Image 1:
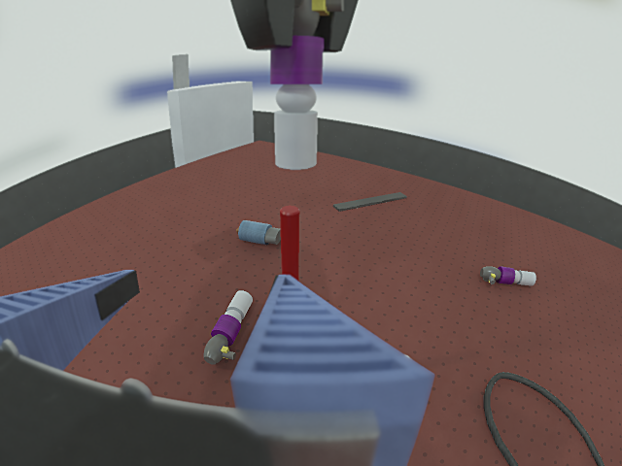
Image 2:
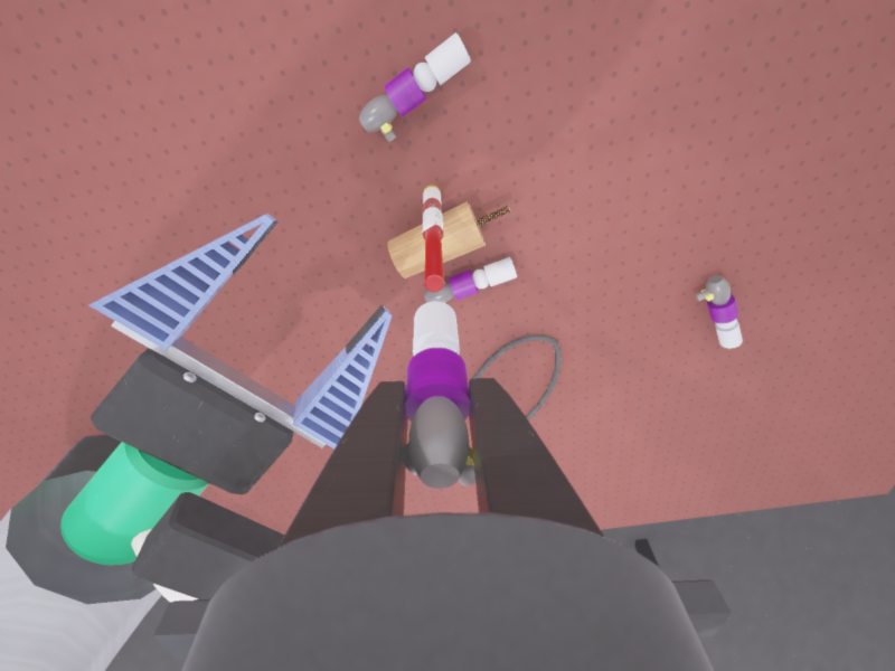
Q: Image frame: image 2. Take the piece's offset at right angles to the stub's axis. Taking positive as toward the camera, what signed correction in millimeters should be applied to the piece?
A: +4 mm
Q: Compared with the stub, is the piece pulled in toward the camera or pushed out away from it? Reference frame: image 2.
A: Pushed out
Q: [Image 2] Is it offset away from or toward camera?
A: Away
